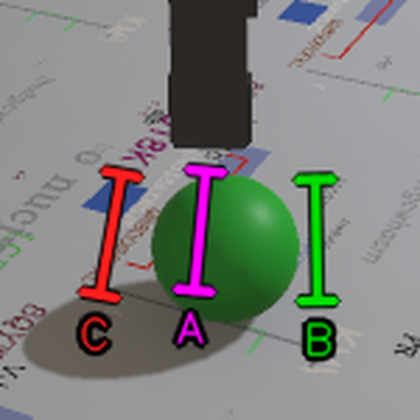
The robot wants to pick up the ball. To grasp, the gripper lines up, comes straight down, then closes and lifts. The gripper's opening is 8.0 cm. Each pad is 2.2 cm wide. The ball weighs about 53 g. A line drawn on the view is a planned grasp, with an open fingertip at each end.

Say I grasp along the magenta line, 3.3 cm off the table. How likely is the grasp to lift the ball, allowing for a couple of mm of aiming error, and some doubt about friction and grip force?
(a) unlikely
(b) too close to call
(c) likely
c
